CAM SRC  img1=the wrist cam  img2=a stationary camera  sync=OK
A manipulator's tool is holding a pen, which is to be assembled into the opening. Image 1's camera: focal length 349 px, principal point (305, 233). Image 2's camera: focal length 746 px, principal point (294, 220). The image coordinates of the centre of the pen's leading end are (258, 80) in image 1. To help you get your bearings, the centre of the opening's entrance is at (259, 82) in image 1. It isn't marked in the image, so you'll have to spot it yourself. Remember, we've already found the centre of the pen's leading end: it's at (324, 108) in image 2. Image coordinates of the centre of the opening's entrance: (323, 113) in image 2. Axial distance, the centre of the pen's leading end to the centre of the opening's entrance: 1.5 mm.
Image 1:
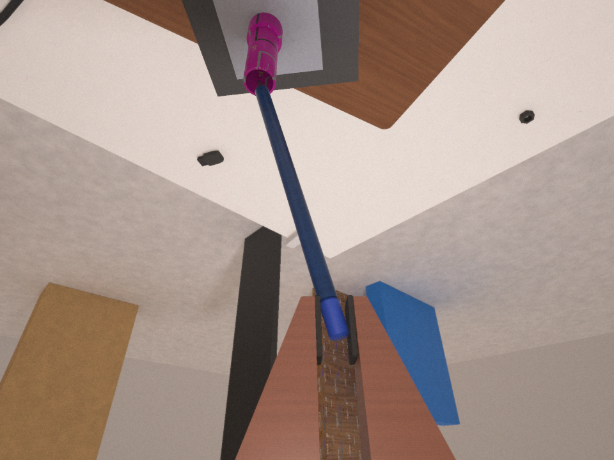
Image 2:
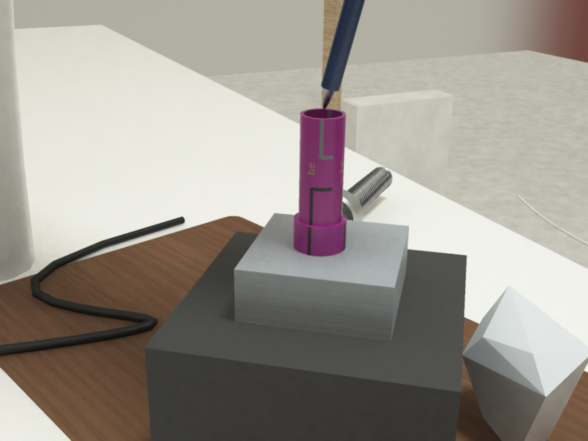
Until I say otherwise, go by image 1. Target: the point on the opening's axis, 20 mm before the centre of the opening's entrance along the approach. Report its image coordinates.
(256, 104)
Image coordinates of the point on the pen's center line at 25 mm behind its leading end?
(268, 111)
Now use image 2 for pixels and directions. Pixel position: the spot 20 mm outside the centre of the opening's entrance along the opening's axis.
(324, 62)
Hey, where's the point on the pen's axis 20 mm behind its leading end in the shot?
(337, 60)
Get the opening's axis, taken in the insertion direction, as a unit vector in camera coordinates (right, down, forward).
[-0.01, 0.93, 0.37]
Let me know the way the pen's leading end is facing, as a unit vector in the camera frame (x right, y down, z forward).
[-0.23, 0.84, 0.50]
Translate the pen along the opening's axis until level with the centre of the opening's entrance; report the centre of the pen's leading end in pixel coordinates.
(324, 112)
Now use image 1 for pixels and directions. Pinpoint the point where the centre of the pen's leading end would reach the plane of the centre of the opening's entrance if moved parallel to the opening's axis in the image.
(258, 79)
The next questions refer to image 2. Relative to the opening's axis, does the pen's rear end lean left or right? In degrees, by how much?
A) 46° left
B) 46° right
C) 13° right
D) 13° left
C
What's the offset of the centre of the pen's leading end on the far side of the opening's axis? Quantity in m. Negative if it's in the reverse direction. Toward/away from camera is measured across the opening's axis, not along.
0.002
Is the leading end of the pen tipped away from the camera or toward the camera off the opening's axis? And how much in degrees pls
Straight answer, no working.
8° away
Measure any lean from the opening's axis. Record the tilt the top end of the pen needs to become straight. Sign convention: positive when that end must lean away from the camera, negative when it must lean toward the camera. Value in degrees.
8°
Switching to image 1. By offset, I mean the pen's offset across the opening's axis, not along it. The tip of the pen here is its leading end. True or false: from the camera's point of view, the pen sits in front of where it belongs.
True
